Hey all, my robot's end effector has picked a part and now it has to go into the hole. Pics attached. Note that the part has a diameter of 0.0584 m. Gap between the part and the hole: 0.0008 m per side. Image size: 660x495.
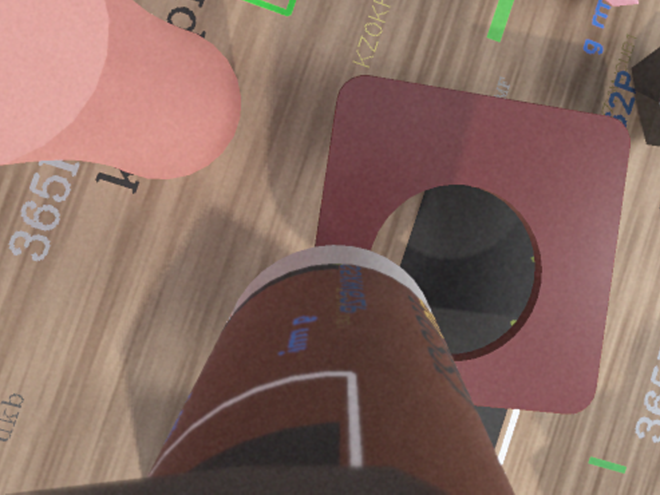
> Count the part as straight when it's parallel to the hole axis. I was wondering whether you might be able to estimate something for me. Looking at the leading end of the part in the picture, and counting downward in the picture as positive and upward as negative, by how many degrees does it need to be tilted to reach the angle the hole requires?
+7°

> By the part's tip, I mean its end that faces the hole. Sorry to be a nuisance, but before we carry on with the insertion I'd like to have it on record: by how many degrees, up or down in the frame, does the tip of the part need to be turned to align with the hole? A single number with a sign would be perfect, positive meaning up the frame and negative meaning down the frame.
-7°

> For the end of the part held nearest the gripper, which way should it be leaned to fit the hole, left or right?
left

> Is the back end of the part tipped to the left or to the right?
right

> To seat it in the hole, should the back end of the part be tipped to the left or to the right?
left

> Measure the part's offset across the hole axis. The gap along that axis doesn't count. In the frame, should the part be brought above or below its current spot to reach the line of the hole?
Above

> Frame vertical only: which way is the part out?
Toward the bottom

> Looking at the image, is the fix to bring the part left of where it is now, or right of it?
The fix is to bring it right.
